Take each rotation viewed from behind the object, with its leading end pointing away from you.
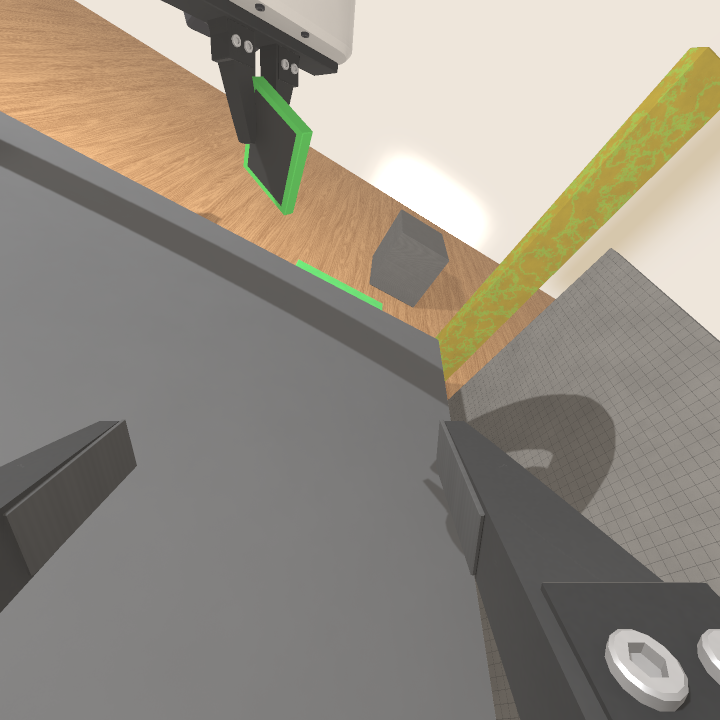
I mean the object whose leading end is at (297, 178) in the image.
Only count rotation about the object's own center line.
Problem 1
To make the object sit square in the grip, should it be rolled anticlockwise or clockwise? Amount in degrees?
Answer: Anticlockwise, 17 degrees
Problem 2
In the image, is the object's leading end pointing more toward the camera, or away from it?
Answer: Toward
